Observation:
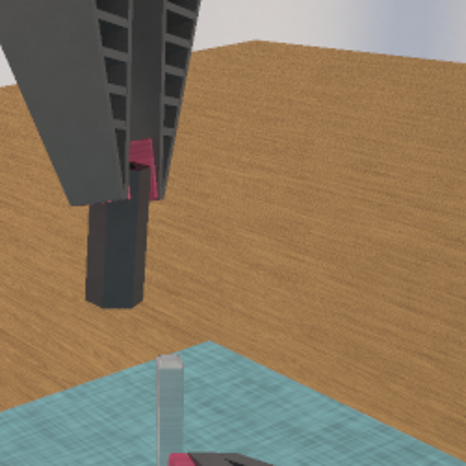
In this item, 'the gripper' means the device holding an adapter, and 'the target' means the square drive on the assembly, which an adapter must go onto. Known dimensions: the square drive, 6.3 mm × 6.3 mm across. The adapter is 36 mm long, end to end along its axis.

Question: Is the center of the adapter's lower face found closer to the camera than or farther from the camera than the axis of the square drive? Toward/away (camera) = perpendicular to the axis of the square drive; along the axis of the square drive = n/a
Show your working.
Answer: Leading end at (113, 301), square drive at (169, 357)
Gap along the axis ≈ 12.2 mm
Pushed straight on, it lands at (114, 343)
Its miss has a component of 13.7 px farther from the camera
Scale that way ≈ 1.67 px/mm
Offset = 13.7 / 1.67 = 8.2 mm
So: Farther
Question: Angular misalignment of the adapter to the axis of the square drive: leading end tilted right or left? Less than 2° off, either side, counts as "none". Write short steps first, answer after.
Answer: Leading end at (113, 301)
20 mm back along its center line: (117, 226)
If it were straight, that would be at (112, 228)
The difference has a component of 5.2 px right
At about 4.01 px/mm, that's 5.2 / 4.01 = 1.3 mm
Its top leans asin(1.3 / 20) = 4° that way, so its leading end points left
So: Left
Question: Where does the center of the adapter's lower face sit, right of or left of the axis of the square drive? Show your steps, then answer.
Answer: Leading end at (113, 301), square drive at (169, 357)
Gap along the axis ≈ 12.2 mm
Pushed straight on, it lands at (114, 343)
Its miss has a component of 54.8 px left
Scale that way ≈ 3.94 px/mm
Offset = 54.8 / 3.94 = 13.9 mm
So: Left
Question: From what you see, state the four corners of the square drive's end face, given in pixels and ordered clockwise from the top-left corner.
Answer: (158, 353), (179, 353), (181, 362), (160, 362)
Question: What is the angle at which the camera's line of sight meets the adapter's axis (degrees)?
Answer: 72°
